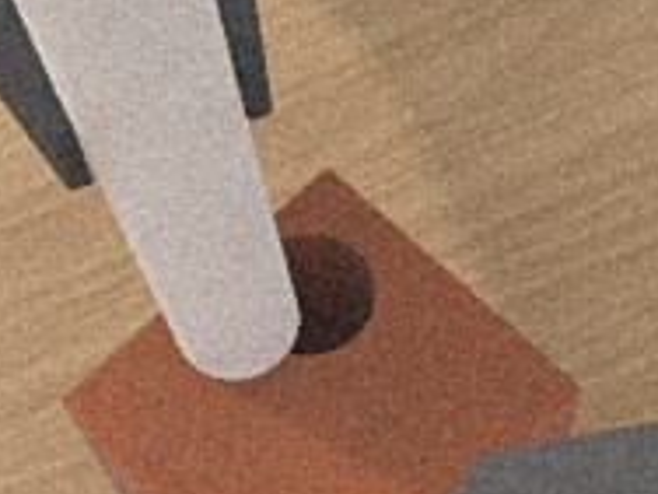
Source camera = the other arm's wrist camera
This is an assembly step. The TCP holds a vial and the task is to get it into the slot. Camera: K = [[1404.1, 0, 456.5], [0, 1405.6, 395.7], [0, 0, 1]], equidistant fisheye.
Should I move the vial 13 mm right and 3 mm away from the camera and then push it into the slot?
No. Swing the vial's top 3 deg right, pivoting on its lower end. Then make that move, and slide it straight in.
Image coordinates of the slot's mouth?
[308, 293]
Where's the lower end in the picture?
[237, 323]
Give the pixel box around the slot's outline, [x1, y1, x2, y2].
[241, 234, 375, 354]
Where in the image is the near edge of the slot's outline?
[321, 353]
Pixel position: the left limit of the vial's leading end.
[183, 336]
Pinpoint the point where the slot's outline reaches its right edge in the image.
[374, 279]
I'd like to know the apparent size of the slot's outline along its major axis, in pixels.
135 px
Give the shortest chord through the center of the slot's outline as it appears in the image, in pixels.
120 px
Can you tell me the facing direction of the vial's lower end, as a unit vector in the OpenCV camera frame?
[0.01, 0.35, 0.94]
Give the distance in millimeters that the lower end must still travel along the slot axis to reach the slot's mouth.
1 mm
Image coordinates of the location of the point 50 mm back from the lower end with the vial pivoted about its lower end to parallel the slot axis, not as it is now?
[199, 176]
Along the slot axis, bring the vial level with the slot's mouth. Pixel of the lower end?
[238, 325]
